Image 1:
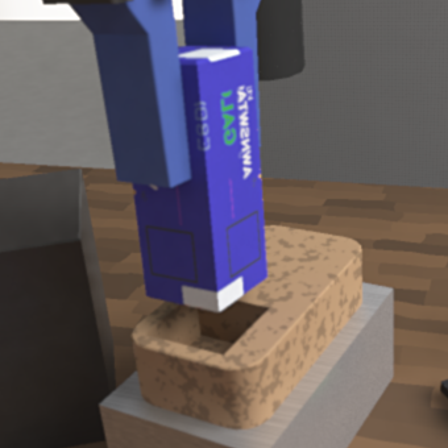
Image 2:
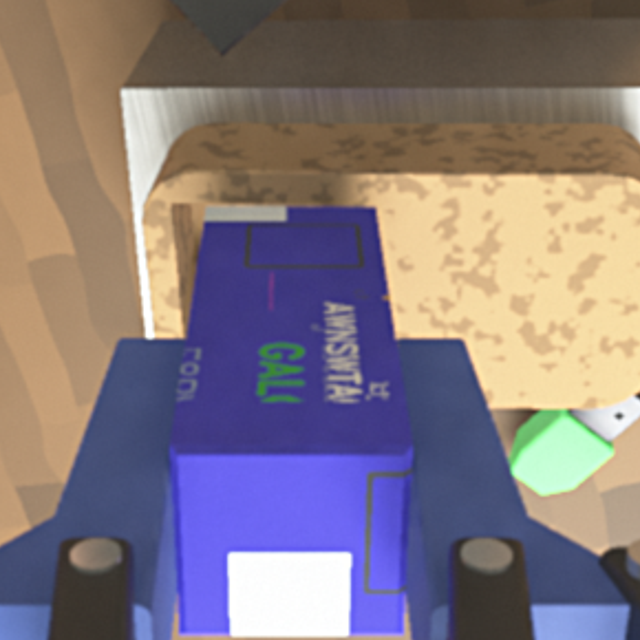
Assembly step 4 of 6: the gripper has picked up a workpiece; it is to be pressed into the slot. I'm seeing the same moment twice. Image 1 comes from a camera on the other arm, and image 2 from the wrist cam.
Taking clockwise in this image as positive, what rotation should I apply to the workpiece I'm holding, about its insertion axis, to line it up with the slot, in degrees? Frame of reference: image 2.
-2°
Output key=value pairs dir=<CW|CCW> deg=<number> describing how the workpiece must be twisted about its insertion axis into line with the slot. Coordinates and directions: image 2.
dir=CCW deg=2
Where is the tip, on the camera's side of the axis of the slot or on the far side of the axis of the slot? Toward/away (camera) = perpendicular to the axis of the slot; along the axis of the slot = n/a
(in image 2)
camera's side
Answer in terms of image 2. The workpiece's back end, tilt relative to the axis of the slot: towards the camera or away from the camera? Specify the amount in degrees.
4° towards
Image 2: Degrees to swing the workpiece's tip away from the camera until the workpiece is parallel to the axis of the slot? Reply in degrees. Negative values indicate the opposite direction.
-4
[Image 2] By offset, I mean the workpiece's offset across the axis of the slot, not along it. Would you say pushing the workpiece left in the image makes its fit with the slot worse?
No
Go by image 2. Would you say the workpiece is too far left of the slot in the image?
No
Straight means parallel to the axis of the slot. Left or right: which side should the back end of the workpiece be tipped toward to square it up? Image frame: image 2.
Left
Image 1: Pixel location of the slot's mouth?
(208, 320)
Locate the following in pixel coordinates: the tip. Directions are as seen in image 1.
(208, 289)
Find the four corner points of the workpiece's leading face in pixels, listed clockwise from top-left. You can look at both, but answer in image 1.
(150, 298), (198, 268), (263, 280), (218, 312)
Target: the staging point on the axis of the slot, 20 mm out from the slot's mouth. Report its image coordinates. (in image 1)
(200, 258)
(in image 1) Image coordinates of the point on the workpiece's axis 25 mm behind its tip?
(200, 206)
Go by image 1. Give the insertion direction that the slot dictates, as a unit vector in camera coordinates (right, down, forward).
[0.07, 0.89, 0.45]
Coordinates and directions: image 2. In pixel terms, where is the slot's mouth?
(257, 278)
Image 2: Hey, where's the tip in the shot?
(291, 280)
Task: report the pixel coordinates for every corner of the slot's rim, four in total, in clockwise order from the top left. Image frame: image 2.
(170, 203), (338, 204), (340, 350), (183, 347)
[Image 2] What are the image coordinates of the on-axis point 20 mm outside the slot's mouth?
(241, 342)
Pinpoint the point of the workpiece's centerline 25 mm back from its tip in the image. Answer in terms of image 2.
(291, 359)
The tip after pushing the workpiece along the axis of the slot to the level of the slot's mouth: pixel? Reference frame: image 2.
(295, 261)
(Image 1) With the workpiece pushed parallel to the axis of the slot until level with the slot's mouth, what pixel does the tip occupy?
(210, 308)
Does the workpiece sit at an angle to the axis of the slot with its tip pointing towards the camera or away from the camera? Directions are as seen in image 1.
towards
